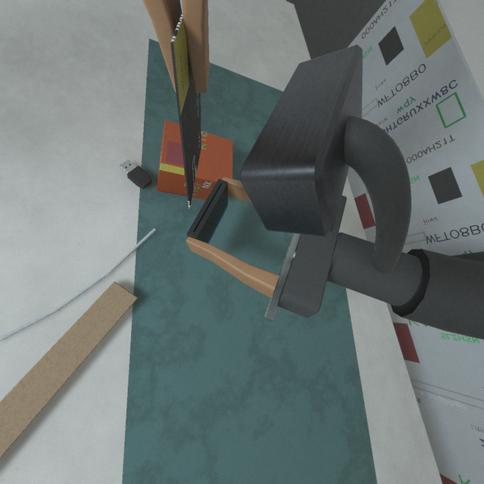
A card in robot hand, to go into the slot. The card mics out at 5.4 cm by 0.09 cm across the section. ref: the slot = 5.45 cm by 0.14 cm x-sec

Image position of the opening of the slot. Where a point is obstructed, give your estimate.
[208, 206]

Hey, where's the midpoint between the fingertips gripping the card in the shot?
[192, 78]

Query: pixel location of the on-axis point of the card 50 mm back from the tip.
[192, 105]

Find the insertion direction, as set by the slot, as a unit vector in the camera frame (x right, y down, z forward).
[-0.07, 0.42, 0.90]

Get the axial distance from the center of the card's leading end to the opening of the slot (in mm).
37.6 mm

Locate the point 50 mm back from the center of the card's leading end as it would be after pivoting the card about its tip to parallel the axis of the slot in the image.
[182, 104]

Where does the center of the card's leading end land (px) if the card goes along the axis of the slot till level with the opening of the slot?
[201, 206]

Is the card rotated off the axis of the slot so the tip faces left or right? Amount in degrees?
Left, 5 degrees

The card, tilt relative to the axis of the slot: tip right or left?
Left

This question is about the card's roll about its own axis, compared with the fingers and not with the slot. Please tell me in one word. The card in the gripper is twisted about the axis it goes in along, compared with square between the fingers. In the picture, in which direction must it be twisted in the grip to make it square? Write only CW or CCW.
CCW

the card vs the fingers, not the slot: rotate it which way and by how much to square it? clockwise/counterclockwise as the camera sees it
counterclockwise, 3°

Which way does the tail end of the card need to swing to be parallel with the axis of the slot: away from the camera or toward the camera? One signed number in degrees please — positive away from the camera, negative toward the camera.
1

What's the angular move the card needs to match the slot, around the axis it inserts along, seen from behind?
19 degrees clockwise

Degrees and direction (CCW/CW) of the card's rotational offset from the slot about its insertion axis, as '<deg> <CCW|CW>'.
19 CCW
